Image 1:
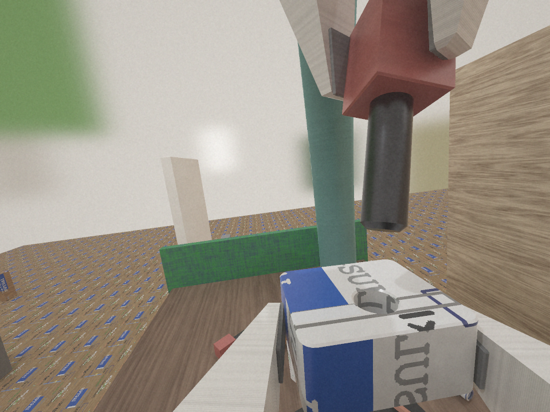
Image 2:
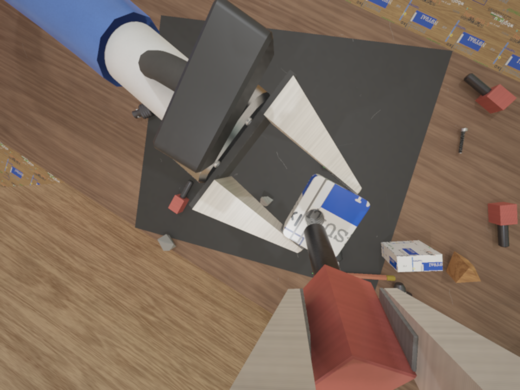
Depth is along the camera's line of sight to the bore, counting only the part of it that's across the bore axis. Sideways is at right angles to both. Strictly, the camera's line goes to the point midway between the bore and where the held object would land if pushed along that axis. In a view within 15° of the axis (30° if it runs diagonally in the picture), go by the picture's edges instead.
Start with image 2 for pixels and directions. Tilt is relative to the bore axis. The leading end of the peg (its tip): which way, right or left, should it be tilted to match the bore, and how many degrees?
Right, 3°
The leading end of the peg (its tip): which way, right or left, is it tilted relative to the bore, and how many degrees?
Left, 3°
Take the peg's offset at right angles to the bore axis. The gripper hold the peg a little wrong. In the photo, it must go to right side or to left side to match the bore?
Right side
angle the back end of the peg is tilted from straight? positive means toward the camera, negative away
-21°
